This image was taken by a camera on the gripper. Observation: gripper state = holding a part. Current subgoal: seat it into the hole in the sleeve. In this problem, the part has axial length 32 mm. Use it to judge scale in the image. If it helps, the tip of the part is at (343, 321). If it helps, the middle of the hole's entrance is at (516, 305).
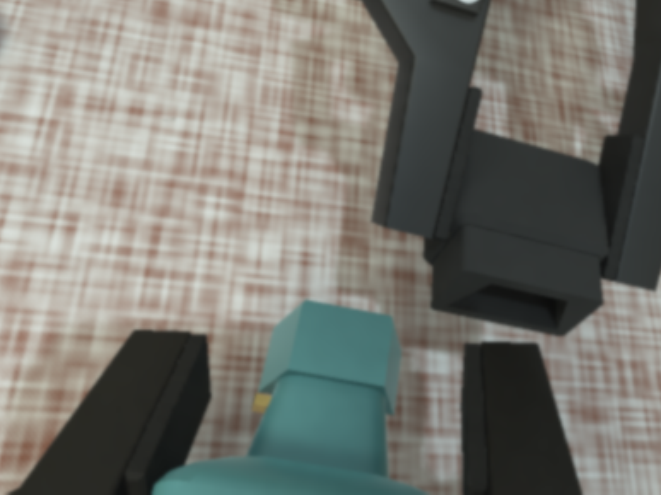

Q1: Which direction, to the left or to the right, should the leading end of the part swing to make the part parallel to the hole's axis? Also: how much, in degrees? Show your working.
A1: Leading end at (343, 321)
20 mm back along its center line: (314, 488)
If it were straight, that would be at (323, 490)
The difference has a component of 8.8 px to the left
At about 9.01 px/mm, that's 8.8 / 9.01 = 1.0 mm
Its back end leans asin(1.0 / 20) = 3° that way, so its leading end points to the right
Answer: left, 3 degrees
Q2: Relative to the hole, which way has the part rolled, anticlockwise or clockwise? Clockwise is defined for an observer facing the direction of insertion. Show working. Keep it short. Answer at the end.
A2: Across its leading end, its midline runs from (283, 310) to (403, 332)
Matched to the hole, that would run from (284, 306) to (401, 336)
So it's rolled about 8° anticlockwise
Answer: anticlockwise
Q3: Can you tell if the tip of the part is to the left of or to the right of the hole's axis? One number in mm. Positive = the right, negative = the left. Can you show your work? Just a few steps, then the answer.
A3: Leading end at (343, 321), hole at (516, 305)
Gap along the axis ≈ 7.5 mm
Pushed straight in, it lands at (350, 268)
Its miss has a component of 167.2 px to the left
Scale that way ≈ 7.26 px/mm
Offset = 167.2 / 7.26 = 23.0 mm
Answer: -23.0
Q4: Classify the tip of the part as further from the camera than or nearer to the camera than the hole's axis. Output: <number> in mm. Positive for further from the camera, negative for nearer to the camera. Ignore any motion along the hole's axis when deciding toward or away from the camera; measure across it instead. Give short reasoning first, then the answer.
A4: Leading end at (343, 321), hole at (516, 305)
Gap along the axis ≈ 7.5 mm
Pushed straight in, it lands at (350, 268)
Its miss has a component of 30.1 px nearer to the camera
Scale that way ≈ 3.43 px/mm
Offset = 30.1 / 3.43 = 8.8 mm
Answer: -8.8
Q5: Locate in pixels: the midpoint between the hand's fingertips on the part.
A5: (336, 368)
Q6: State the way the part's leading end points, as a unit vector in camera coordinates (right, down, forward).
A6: [0.08, -0.73, 0.68]
